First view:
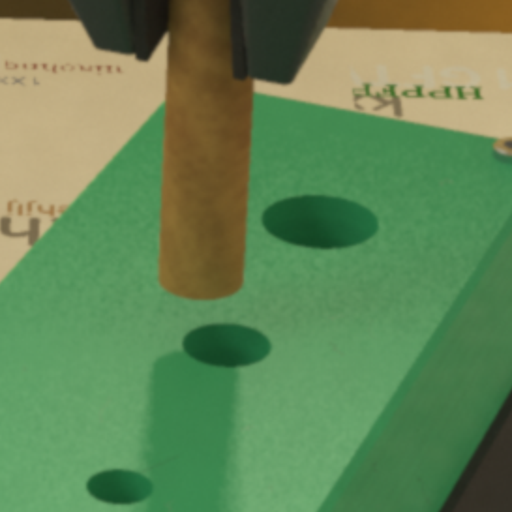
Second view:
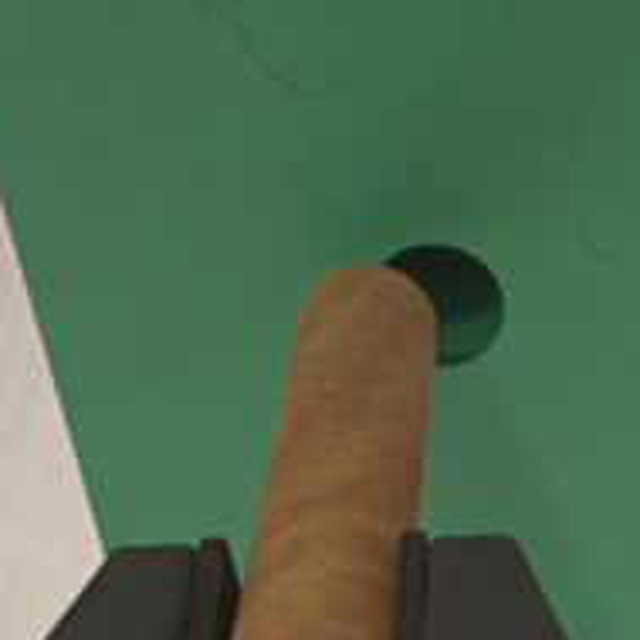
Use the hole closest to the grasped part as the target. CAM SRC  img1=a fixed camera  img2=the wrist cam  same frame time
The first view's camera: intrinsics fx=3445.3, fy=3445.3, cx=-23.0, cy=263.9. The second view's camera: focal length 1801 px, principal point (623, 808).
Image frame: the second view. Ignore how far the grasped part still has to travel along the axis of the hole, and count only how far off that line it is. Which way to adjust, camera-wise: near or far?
Far.

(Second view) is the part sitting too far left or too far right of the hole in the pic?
too far left

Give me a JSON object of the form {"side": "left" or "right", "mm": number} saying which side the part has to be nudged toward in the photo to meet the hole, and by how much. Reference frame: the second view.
{"side": "right", "mm": 5.1}
